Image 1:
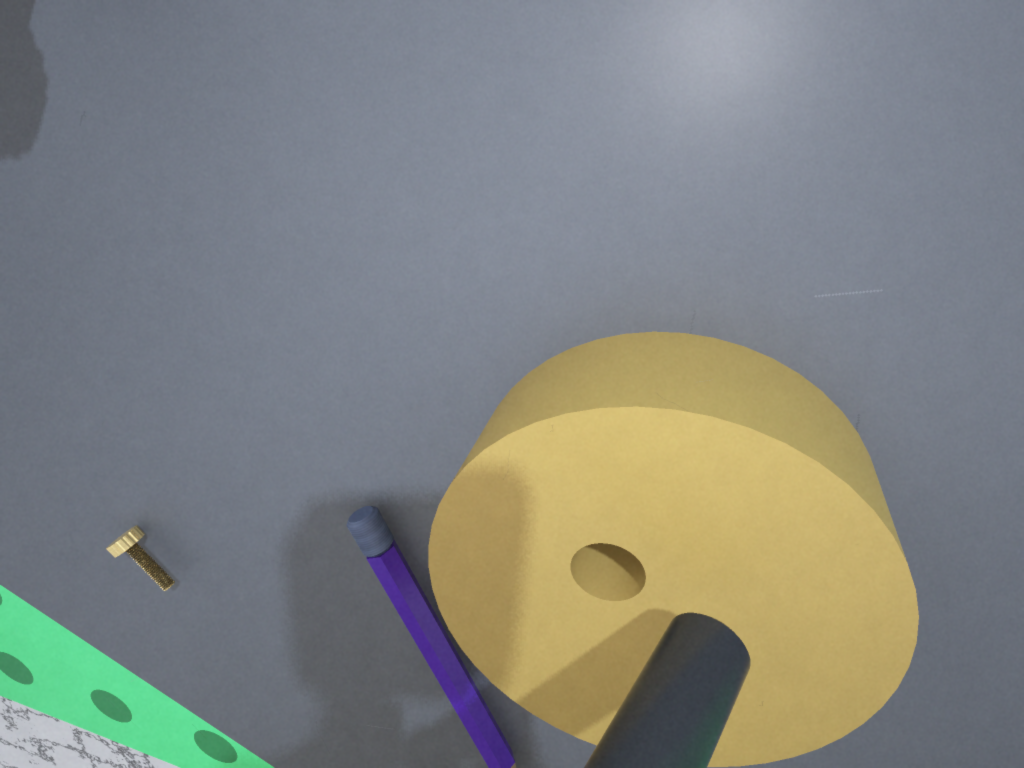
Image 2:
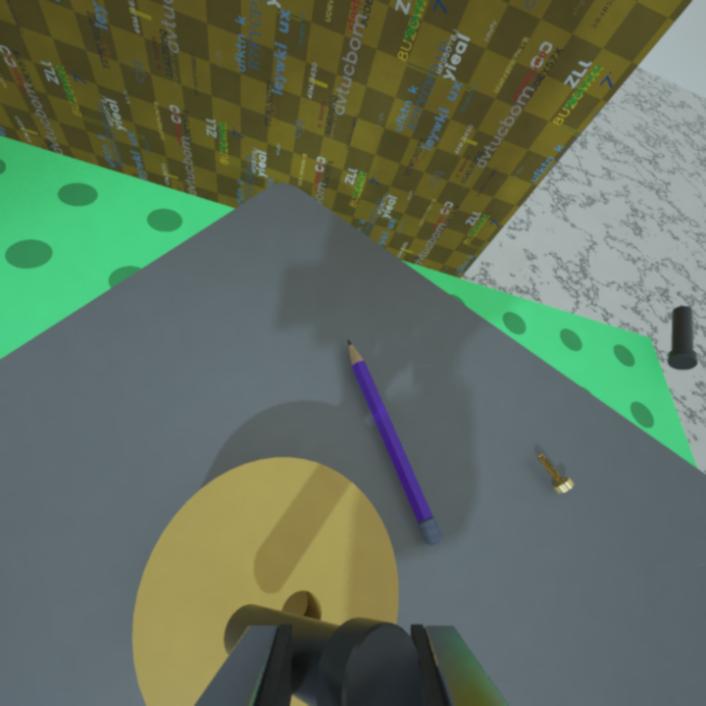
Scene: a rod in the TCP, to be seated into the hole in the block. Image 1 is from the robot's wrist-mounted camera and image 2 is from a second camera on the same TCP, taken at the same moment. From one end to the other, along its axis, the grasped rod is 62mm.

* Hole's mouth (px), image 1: (607, 572)
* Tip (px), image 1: (710, 641)
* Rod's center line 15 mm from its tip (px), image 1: (670, 719)
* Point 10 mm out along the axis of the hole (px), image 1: (598, 616)
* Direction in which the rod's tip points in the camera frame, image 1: [0.57, -0.41, 0.71]
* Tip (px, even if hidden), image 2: (245, 631)
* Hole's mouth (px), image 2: (301, 615)
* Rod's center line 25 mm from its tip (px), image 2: (284, 647)
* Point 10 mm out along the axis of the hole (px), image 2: (306, 621)
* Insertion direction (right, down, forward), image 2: [-0.27, 0.46, 0.85]
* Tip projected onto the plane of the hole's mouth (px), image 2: (244, 623)
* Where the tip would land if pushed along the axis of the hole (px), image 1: (711, 587)

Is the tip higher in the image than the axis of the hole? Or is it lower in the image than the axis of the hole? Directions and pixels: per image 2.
Lower

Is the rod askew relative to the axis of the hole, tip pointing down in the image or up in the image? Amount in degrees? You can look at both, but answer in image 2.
1.5° down

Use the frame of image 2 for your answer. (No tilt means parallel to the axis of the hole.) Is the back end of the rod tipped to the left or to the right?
right

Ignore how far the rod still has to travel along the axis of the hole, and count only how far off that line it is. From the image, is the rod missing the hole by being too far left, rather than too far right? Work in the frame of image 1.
No
